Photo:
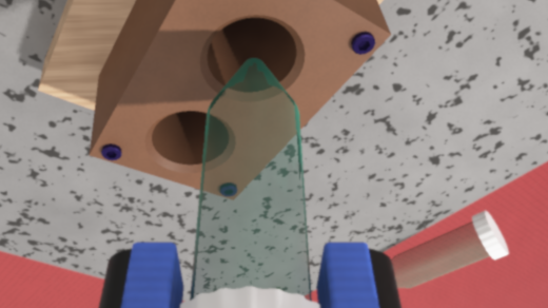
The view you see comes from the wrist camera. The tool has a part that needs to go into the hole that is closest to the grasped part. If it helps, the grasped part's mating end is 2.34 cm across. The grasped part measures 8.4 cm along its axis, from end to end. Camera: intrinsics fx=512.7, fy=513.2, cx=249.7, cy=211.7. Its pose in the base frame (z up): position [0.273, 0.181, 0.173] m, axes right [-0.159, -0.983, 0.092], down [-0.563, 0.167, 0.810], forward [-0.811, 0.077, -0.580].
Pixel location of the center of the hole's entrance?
(252, 62)

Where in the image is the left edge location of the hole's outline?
(208, 69)

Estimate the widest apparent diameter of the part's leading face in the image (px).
21

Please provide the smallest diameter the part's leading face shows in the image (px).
17

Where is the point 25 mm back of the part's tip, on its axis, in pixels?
(253, 130)

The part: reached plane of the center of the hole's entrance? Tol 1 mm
Yes

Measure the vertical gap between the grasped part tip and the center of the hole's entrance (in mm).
0

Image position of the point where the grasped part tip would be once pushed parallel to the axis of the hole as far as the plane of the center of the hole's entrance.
(253, 65)

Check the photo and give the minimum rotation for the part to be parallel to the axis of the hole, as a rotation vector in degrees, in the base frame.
[6, -2, 0]

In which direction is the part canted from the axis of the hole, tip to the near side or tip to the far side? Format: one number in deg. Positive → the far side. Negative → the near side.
2

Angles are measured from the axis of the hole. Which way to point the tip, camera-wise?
Toward the camera.

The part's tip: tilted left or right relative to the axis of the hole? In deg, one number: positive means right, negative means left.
6

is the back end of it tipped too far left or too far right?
left

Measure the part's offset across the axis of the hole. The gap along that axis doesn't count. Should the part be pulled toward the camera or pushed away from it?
pulled

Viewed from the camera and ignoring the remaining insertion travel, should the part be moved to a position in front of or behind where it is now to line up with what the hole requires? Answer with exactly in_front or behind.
in_front

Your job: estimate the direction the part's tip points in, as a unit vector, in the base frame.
[-0.04, -0.10, -0.99]

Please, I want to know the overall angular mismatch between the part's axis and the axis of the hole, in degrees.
6
